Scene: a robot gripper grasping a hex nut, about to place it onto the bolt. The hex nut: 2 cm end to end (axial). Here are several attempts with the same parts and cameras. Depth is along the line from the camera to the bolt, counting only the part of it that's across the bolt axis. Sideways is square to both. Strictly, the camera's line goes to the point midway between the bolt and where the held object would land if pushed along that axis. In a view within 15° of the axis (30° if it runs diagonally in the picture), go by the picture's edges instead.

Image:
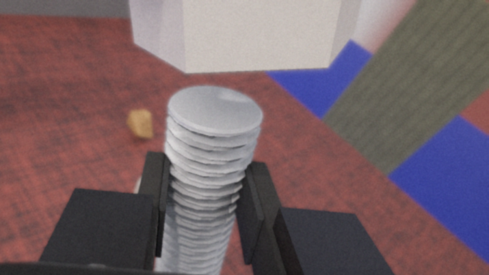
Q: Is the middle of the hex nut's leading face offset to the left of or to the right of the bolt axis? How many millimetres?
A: 3 mm right
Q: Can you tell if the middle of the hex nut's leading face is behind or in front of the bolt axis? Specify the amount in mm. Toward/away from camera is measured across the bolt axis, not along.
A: 3 mm in front
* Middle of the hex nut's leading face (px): [242, 39]
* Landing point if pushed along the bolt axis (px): [227, 113]
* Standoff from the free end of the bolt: 17 mm

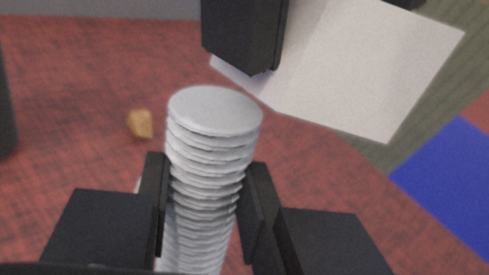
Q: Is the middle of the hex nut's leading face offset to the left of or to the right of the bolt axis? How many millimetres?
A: 18 mm right
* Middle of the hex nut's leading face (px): [301, 93]
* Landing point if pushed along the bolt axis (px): [292, 118]
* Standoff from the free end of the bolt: 7 mm

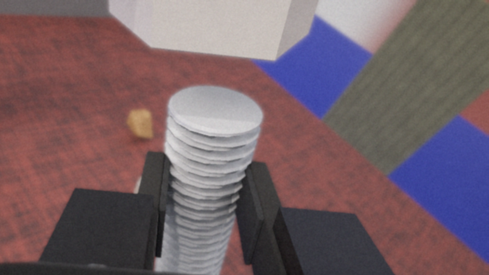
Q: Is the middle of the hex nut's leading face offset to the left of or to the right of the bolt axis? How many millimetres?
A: 4 mm left
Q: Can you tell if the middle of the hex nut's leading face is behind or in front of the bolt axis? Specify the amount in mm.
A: 4 mm behind
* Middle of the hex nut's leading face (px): [209, 24]
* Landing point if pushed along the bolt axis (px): [199, 94]
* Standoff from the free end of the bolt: 17 mm

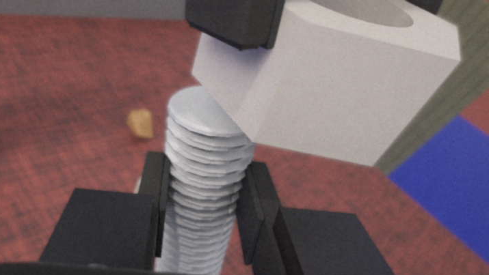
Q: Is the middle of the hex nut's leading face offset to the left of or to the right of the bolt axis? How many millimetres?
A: 16 mm right
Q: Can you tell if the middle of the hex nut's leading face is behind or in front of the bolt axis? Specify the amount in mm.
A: 4 mm in front
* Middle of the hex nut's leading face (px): [292, 97]
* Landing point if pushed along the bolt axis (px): [282, 127]
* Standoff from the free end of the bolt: 8 mm

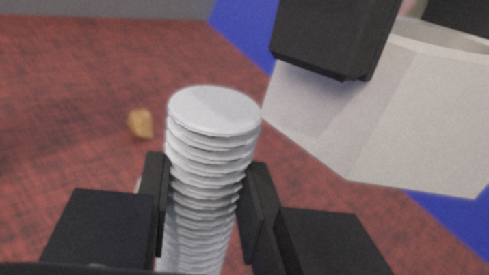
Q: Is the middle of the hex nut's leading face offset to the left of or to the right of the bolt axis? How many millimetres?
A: 32 mm right
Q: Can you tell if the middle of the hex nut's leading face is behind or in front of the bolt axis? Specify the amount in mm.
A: 3 mm in front
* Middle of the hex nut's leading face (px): [362, 133]
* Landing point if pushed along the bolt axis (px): [353, 149]
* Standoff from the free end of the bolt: 4 mm

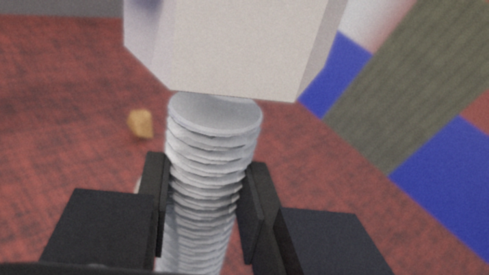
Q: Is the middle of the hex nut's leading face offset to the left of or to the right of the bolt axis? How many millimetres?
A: 0 mm
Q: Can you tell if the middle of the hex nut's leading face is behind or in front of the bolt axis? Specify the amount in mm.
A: 0 mm
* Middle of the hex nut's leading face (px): [224, 57]
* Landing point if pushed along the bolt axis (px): [216, 105]
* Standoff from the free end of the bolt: 12 mm

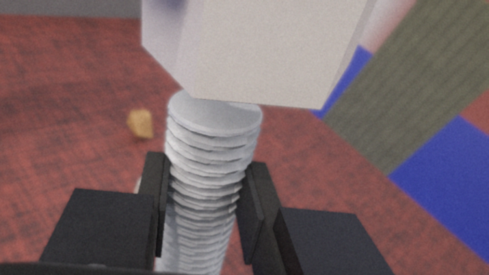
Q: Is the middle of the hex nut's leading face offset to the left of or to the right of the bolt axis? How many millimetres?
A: 4 mm right
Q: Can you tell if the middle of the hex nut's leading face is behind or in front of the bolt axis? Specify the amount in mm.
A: 2 mm in front
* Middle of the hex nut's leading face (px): [246, 56]
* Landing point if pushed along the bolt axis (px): [233, 111]
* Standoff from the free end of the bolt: 13 mm

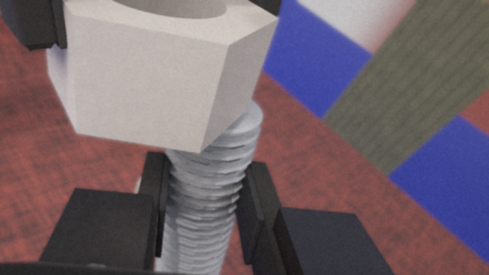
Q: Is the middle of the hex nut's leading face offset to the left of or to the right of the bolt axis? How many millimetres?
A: 16 mm left
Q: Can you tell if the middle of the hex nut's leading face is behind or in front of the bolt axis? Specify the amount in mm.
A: 5 mm in front
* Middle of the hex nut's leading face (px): [150, 93]
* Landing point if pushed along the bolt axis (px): [149, 109]
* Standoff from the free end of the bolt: 4 mm
